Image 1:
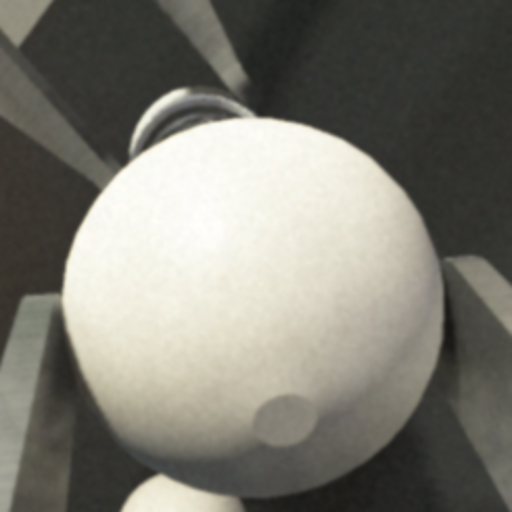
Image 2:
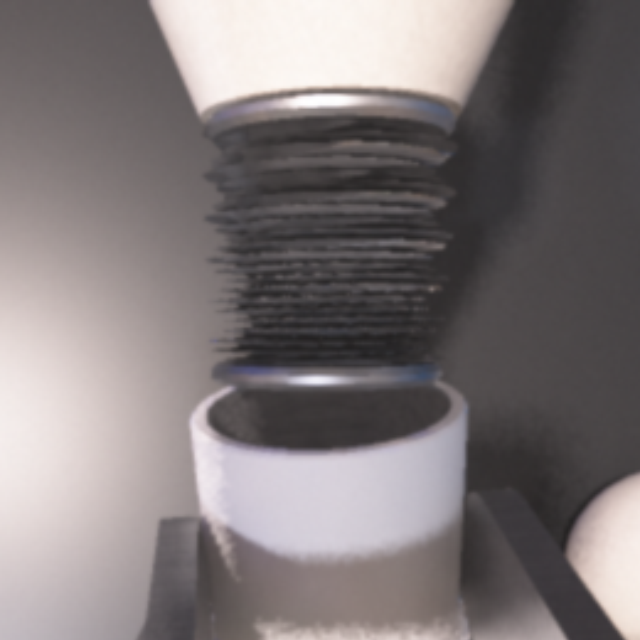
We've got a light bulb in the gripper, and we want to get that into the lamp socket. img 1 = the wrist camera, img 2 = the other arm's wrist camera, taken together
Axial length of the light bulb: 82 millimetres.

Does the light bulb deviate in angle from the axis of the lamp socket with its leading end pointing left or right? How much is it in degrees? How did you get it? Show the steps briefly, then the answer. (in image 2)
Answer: Leading end at (324, 381)
30 mm back along its center line: (330, 71)
If it were straight, that would be at (313, 63)
The difference has a component of 16.9 px right
At about 10.51 px/mm, that's 16.9 / 10.51 = 1.6 mm
Its rear end leans asin(1.6 / 30) = 3° that way, so its leading end points left
=> 3 degrees left
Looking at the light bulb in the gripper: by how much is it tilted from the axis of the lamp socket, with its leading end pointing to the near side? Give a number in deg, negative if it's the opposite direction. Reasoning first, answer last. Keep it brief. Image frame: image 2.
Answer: If it were straight, the light bulb would be seen about 73° from end-on
It's seen about 86° from end-on
Its rear end leans 86 - 73 = 13° to the far side, so its leading end points to the near side
=> 13
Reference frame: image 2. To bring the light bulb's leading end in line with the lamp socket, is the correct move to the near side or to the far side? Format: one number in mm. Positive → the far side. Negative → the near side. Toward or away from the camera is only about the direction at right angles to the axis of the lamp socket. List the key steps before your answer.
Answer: Leading end at (324, 381), lamp socket at (326, 405)
Gap along the axis ≈ 2.8 mm
Pushed straight in, it lands at (325, 406)
Its miss has a component of 0.4 px to the near side
Scale that way ≈ 2.9 px/mm
Offset = 0.4 / 2.9 = 0.1 mm
=> 0.1
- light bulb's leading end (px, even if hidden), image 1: (203, 174)
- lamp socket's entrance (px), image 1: (203, 173)
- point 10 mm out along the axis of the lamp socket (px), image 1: (204, 180)
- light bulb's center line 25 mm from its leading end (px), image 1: (219, 222)
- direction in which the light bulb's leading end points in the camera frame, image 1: [-0.08, -0.52, 0.85]
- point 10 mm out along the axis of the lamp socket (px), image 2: (323, 313)
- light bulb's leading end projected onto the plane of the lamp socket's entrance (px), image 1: (203, 173)
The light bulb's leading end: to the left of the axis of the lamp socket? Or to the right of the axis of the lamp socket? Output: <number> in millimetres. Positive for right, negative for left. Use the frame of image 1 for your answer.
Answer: 0.0
